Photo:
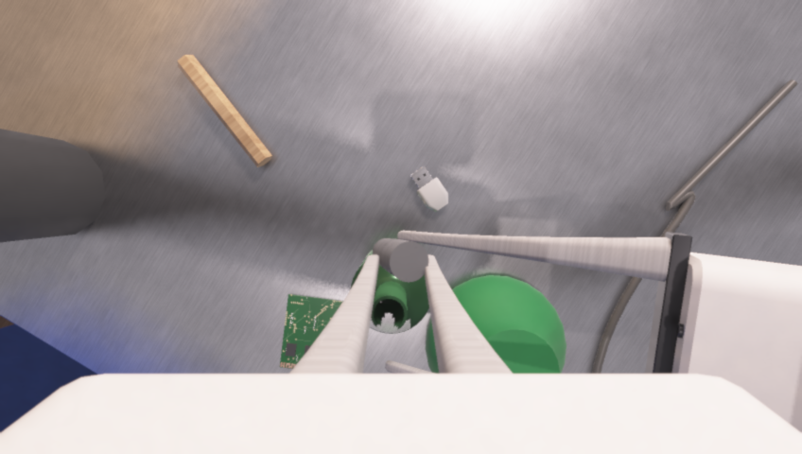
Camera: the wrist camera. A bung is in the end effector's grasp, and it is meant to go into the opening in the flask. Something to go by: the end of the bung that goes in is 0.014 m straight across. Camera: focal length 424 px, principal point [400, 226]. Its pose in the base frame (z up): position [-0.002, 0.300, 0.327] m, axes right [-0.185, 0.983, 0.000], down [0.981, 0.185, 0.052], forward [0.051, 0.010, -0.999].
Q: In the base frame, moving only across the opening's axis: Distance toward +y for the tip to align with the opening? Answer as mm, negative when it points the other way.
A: 6.5

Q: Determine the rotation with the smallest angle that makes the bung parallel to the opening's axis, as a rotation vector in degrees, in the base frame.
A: [15, 3, 0]

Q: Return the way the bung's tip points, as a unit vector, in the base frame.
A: [0.06, -0.27, -0.96]

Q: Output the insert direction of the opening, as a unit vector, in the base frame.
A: [0.00, 0.00, -1.00]

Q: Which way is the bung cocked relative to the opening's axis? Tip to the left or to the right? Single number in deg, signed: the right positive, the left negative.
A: -15.8

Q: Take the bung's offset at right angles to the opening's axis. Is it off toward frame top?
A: Yes

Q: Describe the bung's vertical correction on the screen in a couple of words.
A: Move it down

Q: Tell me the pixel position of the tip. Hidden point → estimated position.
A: [386, 252]

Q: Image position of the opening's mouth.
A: [388, 313]

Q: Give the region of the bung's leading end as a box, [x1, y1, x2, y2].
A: [372, 238, 399, 266]

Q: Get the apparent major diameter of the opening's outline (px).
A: 31 px

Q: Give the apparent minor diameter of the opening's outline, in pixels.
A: 30 px

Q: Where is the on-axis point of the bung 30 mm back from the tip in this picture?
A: [405, 260]

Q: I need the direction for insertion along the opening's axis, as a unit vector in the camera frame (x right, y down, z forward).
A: [0.00, -0.05, 1.00]

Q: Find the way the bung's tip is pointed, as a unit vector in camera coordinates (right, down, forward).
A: [-0.27, -0.04, 0.96]

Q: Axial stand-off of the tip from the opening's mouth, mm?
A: Hard to tell from nearly end-on: probably 2 to 23 mm. A side view would settle it.

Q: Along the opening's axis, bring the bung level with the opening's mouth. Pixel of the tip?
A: [386, 249]

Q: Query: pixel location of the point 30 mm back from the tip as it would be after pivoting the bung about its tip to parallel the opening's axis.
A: [383, 261]
